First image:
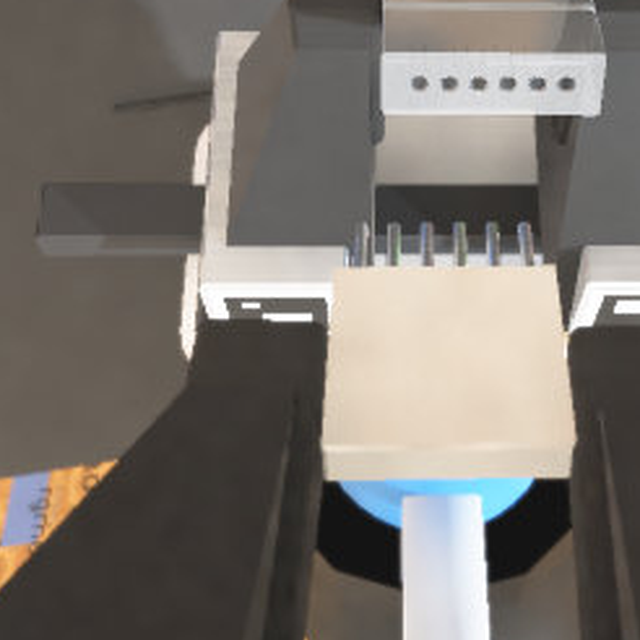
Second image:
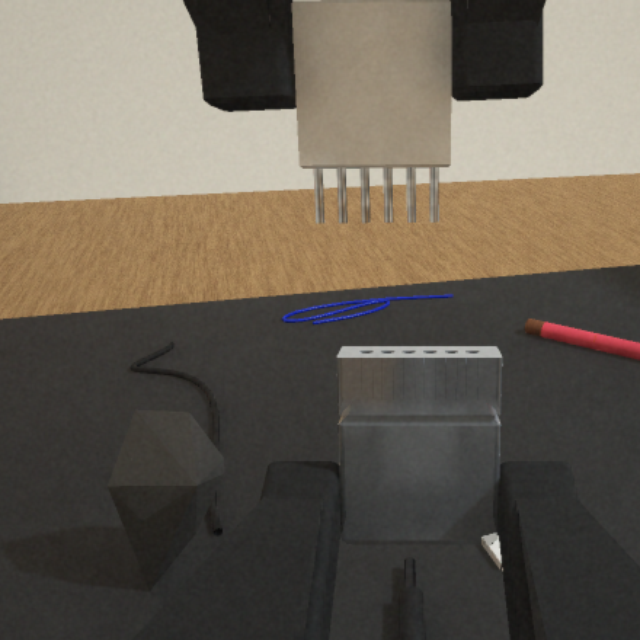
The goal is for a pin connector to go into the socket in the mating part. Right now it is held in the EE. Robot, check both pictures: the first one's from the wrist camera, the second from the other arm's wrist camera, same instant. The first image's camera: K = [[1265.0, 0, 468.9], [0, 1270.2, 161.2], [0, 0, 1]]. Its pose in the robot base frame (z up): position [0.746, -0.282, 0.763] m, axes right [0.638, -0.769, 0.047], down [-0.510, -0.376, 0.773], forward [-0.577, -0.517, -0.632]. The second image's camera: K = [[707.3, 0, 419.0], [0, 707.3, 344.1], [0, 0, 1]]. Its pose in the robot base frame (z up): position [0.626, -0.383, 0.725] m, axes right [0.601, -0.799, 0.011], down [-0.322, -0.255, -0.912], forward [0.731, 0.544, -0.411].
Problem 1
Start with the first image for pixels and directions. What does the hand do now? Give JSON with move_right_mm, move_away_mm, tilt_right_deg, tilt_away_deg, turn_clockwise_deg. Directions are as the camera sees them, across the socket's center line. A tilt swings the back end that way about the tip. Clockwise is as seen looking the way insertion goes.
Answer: {"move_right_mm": 4.9, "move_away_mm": -2.4, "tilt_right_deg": 1, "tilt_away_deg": -1, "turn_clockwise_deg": 1}
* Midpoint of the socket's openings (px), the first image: (493, 84)
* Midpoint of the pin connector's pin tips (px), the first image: (443, 227)
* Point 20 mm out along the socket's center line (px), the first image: (509, 239)
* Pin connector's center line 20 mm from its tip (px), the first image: (448, 433)
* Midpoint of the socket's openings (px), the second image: (419, 351)
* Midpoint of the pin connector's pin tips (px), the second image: (377, 222)
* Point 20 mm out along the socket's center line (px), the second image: (419, 180)
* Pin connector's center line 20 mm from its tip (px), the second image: (372, 29)
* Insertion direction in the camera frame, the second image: [0.00, 0.98, 0.20]
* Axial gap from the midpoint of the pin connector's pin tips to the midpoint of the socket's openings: 15.3 mm
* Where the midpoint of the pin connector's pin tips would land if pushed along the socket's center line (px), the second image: (378, 357)
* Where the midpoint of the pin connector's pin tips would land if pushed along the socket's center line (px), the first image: (437, 111)
